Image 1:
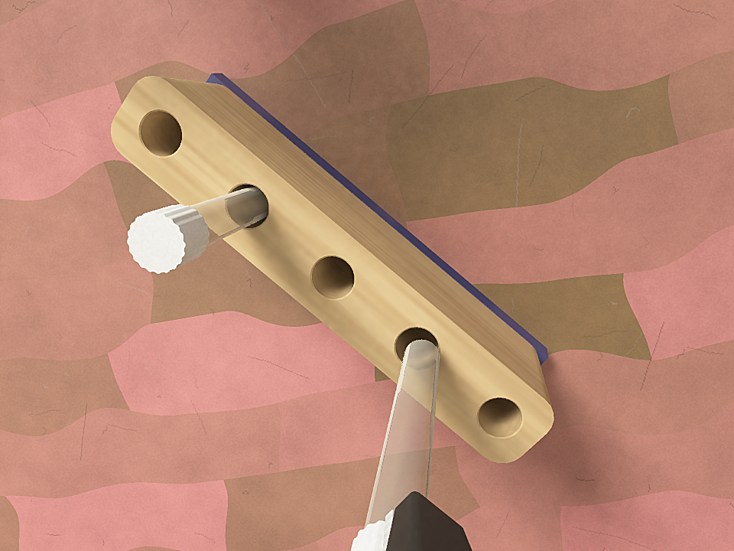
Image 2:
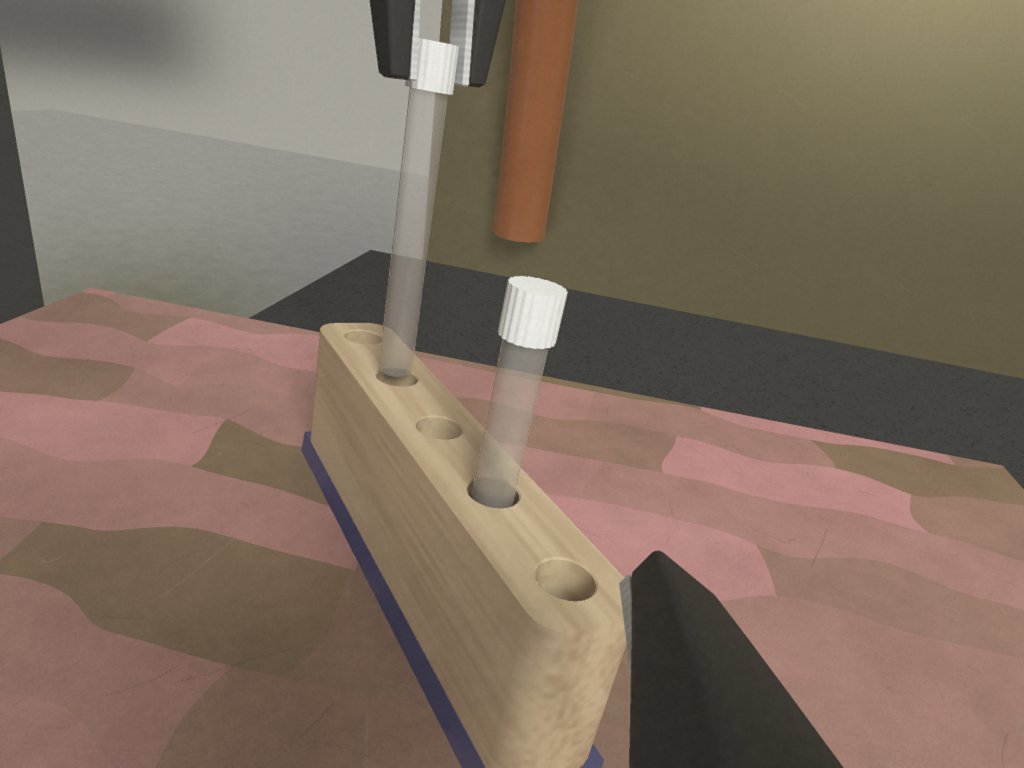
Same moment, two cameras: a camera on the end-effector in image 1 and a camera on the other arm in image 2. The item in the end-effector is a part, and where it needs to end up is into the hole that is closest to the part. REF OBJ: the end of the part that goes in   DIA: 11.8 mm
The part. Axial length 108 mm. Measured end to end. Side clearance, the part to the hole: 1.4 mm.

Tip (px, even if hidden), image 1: (422, 354)
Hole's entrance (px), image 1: (416, 348)
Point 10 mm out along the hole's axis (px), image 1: (414, 360)
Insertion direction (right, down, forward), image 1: [0.17, -0.25, 0.95]
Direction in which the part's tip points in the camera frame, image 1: [0.15, -0.26, 0.95]
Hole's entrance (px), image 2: (397, 376)
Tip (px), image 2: (395, 371)
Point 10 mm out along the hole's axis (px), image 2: (400, 351)
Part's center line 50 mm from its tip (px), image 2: (411, 233)
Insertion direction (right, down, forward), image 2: [-0.19, 0.90, 0.40]
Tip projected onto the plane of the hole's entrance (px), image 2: (394, 373)
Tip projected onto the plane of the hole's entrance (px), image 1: (422, 353)
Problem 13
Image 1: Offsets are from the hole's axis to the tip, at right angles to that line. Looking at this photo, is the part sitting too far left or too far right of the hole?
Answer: It's sitting too far right.
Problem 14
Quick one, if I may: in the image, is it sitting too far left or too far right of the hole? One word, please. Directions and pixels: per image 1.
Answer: right
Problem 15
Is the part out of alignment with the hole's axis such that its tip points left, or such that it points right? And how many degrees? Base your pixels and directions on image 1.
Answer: Left, 1°
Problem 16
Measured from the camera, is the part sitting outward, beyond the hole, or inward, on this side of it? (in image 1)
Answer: Outward
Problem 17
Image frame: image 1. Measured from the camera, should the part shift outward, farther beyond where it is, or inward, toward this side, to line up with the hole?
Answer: Inward
